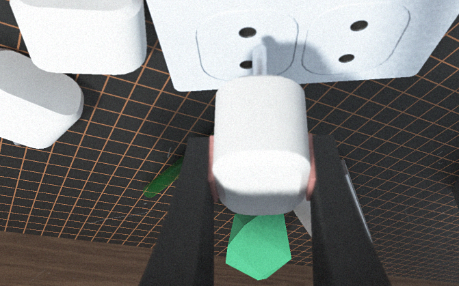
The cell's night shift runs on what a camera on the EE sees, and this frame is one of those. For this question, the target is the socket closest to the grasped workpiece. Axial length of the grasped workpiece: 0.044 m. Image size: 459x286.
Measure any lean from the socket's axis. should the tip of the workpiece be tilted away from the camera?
no

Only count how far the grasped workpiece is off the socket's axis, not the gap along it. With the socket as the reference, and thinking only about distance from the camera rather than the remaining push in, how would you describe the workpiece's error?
Closer to the camera than the target

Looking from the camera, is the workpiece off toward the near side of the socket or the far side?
Near side

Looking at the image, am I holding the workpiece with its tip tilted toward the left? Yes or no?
No

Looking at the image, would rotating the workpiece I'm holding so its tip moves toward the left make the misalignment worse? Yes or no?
No

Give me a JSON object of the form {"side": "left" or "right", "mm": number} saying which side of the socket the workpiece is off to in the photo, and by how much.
{"side": "right", "mm": 3.4}

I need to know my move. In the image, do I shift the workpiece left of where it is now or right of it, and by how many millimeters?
Left of it, 3.4 mm
